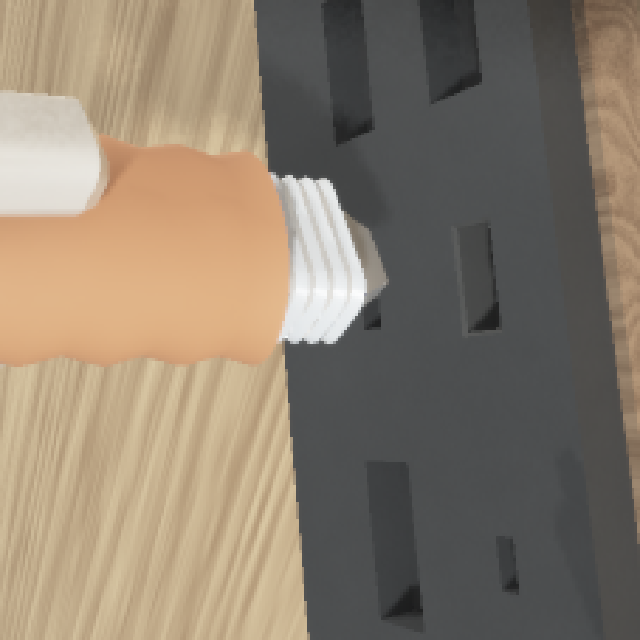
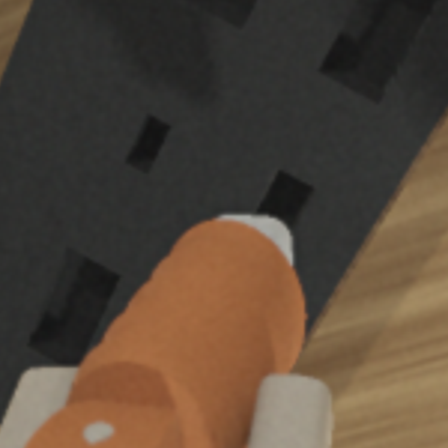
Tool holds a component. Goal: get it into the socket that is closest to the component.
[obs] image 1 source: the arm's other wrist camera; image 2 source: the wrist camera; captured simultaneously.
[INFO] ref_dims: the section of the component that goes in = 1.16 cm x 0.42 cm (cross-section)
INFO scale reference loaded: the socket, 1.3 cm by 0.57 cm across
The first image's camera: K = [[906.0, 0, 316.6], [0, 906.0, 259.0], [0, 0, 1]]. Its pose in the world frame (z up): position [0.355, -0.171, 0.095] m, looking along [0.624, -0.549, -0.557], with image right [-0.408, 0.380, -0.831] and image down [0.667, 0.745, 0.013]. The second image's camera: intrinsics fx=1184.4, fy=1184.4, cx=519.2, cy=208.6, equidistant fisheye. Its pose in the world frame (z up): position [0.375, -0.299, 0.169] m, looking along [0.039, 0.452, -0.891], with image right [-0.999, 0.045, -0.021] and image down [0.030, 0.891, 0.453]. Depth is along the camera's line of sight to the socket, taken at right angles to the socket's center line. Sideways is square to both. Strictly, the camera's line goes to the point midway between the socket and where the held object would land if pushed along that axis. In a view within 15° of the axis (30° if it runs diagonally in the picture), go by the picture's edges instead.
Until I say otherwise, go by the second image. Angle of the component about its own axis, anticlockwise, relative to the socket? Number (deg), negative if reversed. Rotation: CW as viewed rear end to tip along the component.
29
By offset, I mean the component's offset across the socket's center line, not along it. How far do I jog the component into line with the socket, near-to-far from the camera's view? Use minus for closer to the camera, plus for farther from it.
+1.9 mm
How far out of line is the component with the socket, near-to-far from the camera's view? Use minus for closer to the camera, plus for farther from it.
-1.9 mm
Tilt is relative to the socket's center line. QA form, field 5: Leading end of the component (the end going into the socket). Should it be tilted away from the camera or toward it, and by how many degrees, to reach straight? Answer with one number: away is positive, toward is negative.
-5°
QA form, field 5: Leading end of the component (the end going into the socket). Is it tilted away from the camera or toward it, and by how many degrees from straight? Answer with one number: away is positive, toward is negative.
5°
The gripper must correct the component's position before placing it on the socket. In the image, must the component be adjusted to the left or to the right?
To the left
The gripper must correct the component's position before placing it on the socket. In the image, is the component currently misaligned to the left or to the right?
To the right
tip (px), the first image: x=373, y=262
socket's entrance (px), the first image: x=475, y=277
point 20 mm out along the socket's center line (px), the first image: x=341, y=281
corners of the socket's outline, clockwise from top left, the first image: x=454, y=228, x=486, y=220, x=498, y=328, x=465, y=332
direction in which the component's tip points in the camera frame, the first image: [0.88, 0.05, 0.48]
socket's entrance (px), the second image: x=276, y=214
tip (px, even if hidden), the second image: x=263, y=259
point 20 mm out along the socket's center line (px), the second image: x=246, y=283
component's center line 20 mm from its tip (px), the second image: x=222, y=325
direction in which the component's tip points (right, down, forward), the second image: [0.05, -0.36, 0.93]
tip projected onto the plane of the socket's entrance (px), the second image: x=286, y=205
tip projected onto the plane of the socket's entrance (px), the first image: x=477, y=260
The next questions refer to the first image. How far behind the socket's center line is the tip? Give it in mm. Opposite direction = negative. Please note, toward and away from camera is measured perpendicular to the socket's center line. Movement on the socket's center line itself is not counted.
-0.4
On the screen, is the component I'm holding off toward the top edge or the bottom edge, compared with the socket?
top
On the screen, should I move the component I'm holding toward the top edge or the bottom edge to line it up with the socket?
bottom
